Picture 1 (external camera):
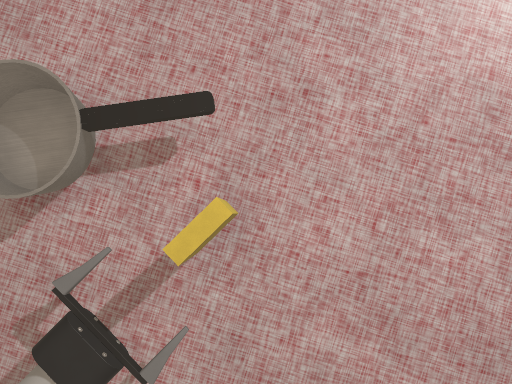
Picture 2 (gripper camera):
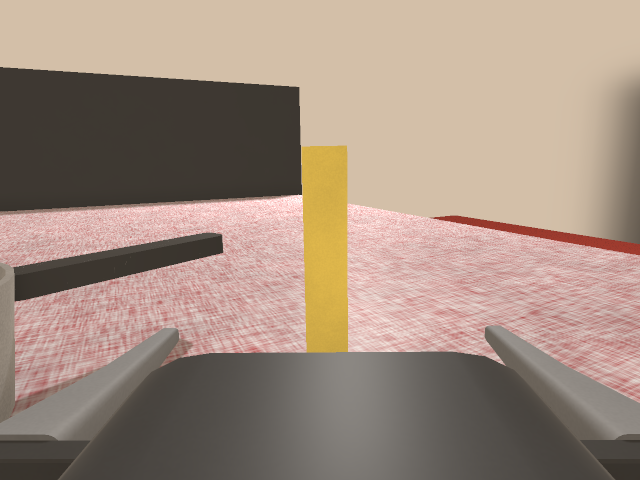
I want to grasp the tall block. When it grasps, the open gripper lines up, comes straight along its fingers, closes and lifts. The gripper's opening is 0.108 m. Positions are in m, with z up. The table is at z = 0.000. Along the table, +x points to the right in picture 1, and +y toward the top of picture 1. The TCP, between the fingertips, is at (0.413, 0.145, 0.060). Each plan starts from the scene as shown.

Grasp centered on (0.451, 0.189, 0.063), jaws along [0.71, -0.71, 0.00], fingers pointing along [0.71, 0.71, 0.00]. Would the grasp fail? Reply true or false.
false

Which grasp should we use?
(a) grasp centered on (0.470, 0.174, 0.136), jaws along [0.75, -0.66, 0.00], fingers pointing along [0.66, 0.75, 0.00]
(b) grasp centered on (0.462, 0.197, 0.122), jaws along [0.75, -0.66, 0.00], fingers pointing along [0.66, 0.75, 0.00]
(b)

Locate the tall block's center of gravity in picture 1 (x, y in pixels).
(205, 228)

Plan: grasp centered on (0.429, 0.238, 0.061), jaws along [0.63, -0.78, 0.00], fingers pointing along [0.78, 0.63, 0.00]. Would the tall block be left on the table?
Yes

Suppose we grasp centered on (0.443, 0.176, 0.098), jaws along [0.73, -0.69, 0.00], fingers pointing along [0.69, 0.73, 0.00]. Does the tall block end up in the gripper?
No

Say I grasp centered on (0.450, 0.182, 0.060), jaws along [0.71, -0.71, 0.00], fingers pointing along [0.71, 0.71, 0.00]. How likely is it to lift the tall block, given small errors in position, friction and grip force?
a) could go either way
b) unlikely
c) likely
a
